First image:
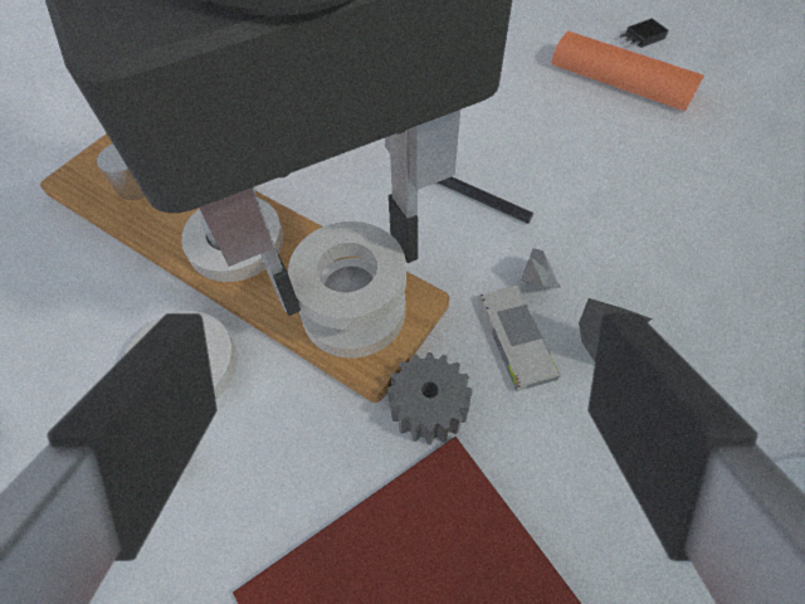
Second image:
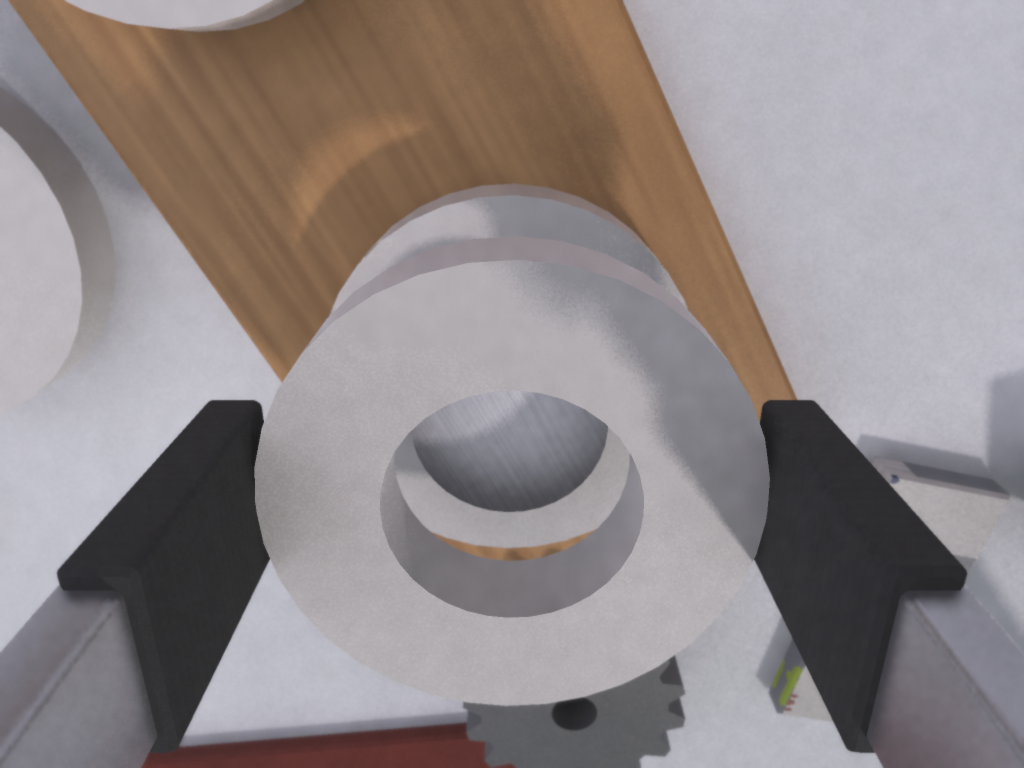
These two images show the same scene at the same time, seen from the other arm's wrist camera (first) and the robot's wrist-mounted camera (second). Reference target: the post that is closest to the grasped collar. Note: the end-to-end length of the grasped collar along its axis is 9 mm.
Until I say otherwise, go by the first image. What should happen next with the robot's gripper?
It's lined up and straight, so slide it straight on.
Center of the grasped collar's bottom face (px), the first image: (349, 279)
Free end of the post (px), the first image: (349, 287)
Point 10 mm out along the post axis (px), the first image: (347, 273)
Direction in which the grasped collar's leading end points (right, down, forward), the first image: [0.02, 0.53, 0.85]
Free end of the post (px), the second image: (509, 427)
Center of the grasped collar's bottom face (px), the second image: (511, 462)
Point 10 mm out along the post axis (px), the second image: (508, 472)
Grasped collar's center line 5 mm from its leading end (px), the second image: (511, 488)
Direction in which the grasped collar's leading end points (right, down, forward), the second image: [0.00, -0.39, 0.92]
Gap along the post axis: 6 mm
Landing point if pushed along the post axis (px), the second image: (512, 434)
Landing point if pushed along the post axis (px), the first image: (351, 288)
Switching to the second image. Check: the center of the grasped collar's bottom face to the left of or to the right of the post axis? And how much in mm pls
0 mm
